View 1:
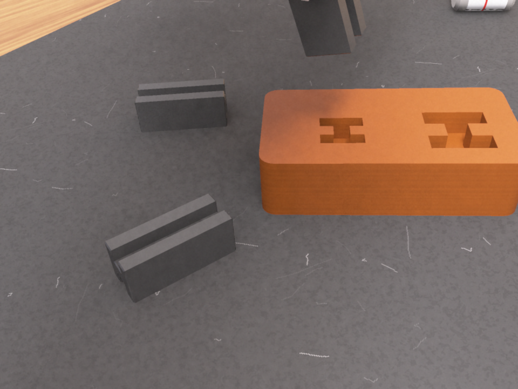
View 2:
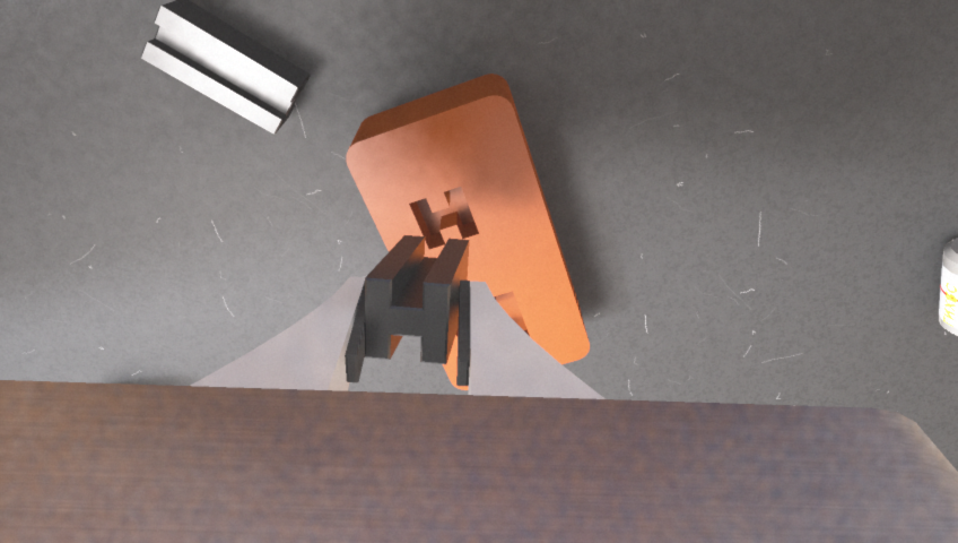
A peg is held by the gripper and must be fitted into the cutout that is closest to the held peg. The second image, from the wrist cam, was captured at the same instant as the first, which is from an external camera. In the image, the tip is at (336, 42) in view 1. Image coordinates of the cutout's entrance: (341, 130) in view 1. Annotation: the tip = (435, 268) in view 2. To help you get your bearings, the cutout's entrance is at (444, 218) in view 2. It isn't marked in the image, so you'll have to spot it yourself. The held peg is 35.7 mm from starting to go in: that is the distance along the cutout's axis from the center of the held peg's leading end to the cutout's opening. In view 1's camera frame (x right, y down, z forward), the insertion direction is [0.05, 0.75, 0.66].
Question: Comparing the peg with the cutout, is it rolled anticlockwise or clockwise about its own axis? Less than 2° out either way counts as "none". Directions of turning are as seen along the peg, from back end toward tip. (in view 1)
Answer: Clockwise
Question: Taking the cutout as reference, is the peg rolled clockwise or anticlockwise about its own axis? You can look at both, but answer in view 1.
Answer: Clockwise
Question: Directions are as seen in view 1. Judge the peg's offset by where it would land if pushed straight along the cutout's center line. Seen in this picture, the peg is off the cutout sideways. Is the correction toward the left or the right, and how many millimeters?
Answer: Toward the right, 3.4 mm
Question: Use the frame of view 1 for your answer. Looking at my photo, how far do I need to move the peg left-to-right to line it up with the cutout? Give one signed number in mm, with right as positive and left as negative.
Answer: +3.4 mm
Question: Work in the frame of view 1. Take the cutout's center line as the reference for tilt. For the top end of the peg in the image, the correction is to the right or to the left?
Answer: right
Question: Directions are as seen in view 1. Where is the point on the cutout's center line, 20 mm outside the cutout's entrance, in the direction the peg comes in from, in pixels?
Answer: (344, 83)
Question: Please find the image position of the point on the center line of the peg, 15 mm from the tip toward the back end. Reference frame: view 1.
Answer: (325, 1)
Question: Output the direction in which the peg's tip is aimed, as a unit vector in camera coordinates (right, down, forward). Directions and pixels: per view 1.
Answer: [0.33, 0.73, 0.61]
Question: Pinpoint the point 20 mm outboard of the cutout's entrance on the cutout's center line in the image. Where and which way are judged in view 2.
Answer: (442, 250)
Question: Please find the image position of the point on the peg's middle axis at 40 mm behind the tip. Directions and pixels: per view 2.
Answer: (406, 321)
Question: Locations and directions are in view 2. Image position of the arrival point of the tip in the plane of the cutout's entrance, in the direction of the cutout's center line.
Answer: (441, 208)
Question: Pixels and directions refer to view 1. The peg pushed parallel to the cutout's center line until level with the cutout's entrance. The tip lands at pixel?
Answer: (332, 129)
